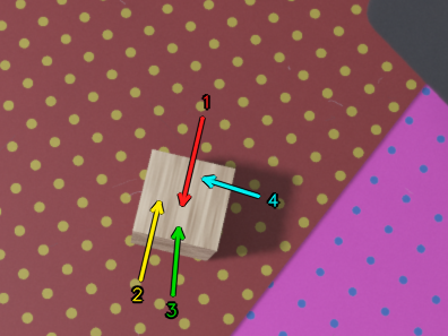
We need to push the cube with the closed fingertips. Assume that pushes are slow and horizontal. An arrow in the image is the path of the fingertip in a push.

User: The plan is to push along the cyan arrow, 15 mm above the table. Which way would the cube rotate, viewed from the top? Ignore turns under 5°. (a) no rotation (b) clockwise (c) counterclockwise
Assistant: c
